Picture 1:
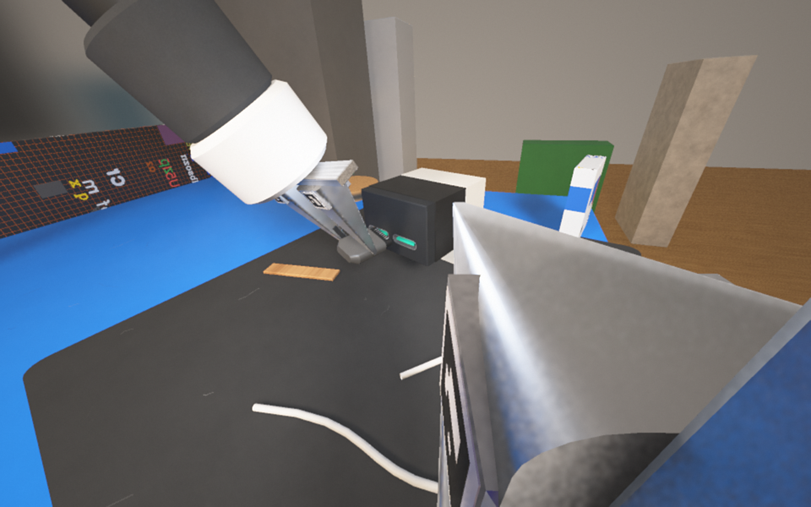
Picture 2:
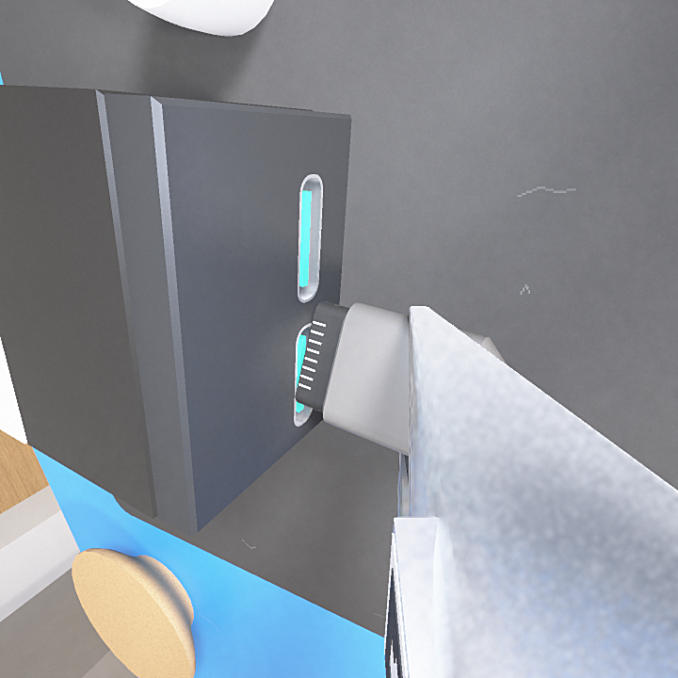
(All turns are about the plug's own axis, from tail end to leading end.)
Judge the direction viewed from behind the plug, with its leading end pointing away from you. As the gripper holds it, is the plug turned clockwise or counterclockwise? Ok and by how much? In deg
27° clockwise
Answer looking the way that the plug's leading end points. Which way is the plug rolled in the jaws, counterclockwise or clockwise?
Clockwise
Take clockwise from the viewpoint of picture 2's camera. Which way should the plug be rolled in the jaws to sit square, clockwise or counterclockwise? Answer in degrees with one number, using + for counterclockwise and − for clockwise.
27
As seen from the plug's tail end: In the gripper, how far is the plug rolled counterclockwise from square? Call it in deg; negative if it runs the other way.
-27
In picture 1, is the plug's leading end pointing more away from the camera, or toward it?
Away
